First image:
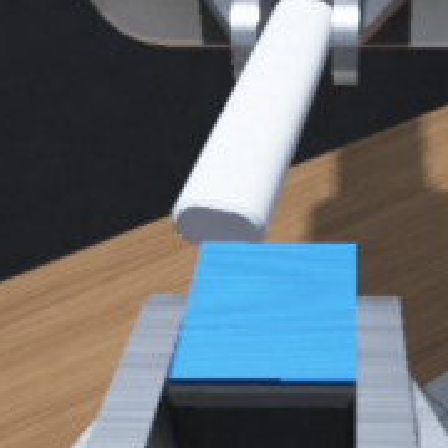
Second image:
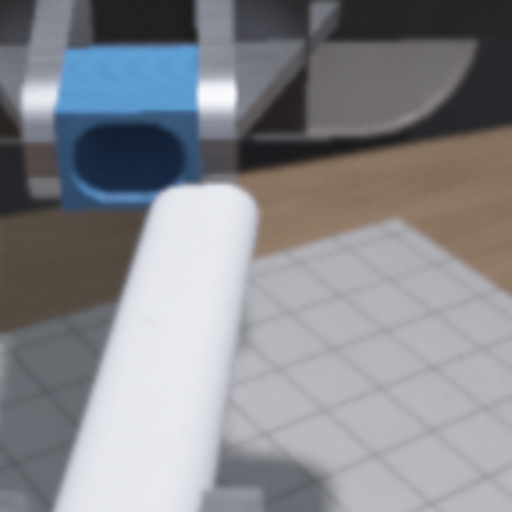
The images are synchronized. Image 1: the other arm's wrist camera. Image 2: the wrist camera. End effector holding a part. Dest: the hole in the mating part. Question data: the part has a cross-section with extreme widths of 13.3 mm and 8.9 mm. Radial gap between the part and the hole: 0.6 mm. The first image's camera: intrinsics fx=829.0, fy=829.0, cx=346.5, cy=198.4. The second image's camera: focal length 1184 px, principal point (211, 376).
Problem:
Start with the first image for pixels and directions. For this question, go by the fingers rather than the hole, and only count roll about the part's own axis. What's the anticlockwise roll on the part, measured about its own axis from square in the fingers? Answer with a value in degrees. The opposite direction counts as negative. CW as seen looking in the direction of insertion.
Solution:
7
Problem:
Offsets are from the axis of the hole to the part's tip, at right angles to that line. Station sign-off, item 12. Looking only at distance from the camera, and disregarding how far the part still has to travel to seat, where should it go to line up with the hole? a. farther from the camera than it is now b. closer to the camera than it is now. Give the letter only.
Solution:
b
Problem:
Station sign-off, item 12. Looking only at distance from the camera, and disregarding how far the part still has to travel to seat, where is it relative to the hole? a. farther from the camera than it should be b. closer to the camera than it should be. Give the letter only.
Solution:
a
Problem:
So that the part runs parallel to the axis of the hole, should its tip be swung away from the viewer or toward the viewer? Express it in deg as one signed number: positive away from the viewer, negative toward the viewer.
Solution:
-2
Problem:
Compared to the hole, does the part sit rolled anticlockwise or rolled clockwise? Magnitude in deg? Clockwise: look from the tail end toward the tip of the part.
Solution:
Anticlockwise, 7°
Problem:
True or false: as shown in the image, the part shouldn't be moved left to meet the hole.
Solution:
True
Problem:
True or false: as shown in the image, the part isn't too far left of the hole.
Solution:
False
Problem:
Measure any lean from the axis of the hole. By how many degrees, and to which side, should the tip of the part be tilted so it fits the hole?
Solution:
7° to the right
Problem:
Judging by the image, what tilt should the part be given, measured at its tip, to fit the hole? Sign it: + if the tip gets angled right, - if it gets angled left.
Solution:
7°
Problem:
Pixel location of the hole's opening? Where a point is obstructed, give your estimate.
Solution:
(281, 287)
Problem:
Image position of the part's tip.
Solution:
(217, 229)
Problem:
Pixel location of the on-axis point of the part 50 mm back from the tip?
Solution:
(285, 67)
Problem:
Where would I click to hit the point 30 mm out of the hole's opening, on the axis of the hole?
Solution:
(295, 158)
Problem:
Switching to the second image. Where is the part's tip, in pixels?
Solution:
(204, 215)
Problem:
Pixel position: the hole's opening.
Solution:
(128, 161)
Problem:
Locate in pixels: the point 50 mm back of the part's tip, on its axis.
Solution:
(138, 489)
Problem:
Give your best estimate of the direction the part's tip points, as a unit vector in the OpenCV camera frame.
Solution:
[0.11, -0.59, 0.80]
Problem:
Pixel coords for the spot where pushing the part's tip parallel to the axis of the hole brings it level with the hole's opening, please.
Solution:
(204, 167)
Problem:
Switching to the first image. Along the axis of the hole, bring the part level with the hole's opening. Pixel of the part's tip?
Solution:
(203, 292)
